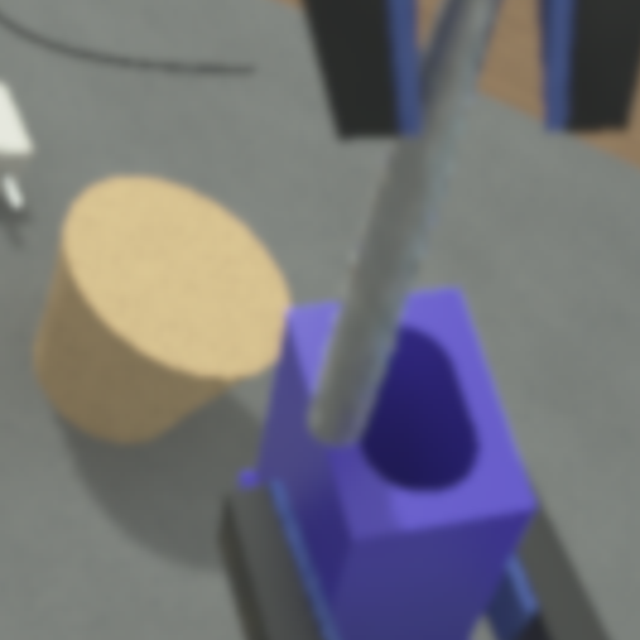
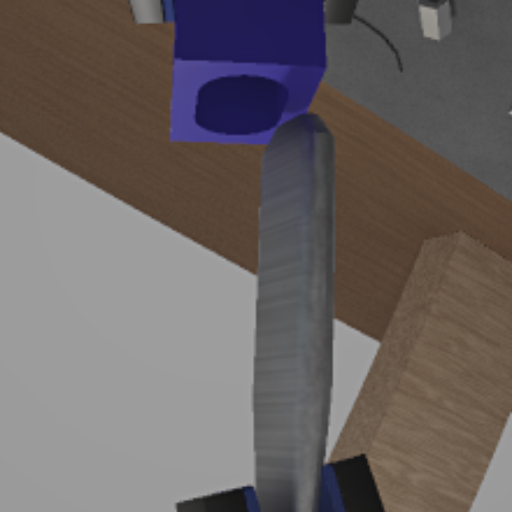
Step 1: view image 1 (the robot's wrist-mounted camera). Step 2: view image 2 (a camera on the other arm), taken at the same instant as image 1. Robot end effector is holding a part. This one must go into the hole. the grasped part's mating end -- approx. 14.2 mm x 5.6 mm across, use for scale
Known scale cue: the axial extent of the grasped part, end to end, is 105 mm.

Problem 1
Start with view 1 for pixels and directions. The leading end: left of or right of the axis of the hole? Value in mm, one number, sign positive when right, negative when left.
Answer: -7
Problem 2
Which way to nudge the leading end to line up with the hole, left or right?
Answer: right
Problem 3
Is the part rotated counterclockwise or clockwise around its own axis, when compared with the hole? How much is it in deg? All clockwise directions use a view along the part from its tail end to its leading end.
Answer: clockwise, 25.8 degrees
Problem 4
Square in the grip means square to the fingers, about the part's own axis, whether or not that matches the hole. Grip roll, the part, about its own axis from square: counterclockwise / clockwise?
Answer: clockwise
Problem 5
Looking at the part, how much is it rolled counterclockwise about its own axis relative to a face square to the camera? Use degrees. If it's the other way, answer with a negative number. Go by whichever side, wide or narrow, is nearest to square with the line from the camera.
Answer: 3.6
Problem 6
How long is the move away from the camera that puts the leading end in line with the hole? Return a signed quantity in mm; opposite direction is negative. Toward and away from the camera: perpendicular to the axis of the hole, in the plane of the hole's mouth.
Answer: 5
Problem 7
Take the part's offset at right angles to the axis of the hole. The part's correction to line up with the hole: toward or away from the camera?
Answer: Away
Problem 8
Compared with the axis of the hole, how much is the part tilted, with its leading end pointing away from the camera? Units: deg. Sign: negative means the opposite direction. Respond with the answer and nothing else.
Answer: -1.1
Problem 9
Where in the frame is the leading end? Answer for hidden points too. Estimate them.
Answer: (336, 409)
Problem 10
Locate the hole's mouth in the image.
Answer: (408, 405)
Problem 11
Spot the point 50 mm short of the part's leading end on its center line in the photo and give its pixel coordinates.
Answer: (447, 72)
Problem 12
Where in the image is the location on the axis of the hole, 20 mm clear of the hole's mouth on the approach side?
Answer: (444, 295)
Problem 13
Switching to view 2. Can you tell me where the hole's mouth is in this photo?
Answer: (240, 107)
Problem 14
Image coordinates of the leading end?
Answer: (297, 123)
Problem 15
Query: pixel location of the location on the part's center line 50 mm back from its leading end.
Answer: (287, 474)
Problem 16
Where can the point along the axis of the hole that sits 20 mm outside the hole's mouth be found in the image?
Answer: (239, 239)
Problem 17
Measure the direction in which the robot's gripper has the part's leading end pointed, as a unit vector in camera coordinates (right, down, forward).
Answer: [0.05, -0.95, 0.32]
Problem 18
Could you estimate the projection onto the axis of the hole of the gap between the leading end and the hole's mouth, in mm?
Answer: 2 mm
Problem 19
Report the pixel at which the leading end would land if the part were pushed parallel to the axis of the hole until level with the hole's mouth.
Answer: (297, 108)
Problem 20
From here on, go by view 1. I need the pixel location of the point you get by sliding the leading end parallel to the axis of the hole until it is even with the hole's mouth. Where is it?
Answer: (333, 421)
